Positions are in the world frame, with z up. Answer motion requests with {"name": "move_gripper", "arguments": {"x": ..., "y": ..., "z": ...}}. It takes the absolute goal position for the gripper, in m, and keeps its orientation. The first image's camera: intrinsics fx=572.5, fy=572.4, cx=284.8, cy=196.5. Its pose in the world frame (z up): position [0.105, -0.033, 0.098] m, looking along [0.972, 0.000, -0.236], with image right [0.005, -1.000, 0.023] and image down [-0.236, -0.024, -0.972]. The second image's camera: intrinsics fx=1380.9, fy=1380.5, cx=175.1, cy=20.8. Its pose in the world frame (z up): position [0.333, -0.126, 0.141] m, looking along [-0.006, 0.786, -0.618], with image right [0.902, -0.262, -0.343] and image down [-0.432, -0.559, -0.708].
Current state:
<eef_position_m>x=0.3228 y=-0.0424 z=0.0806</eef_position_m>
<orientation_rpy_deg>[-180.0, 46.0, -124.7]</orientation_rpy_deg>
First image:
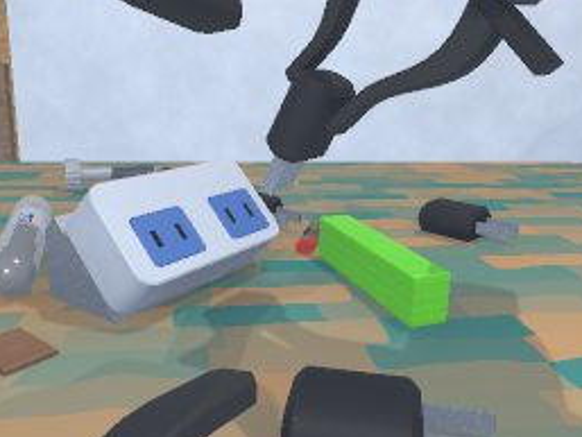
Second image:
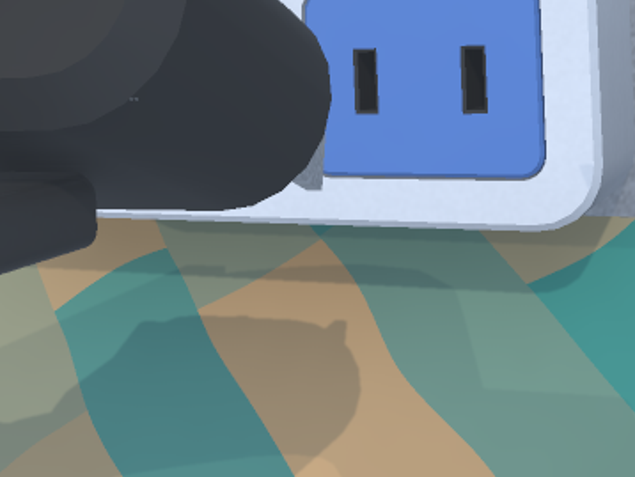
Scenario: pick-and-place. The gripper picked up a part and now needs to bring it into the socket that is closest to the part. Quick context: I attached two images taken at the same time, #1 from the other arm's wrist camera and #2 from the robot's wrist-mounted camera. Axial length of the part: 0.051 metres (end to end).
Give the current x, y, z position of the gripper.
x=0.3228 y=-0.0424 z=0.0806
